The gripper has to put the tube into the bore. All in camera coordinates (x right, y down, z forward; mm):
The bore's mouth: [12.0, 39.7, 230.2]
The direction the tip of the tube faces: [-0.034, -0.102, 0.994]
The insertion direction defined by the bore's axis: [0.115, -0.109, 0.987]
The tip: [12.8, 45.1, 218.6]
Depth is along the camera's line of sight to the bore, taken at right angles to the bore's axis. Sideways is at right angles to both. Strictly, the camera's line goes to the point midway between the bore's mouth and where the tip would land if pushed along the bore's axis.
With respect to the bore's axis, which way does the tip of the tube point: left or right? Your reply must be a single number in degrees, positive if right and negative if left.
-8
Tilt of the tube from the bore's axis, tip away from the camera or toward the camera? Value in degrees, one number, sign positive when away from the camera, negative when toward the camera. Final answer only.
2
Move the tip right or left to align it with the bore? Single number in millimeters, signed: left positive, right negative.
2.9
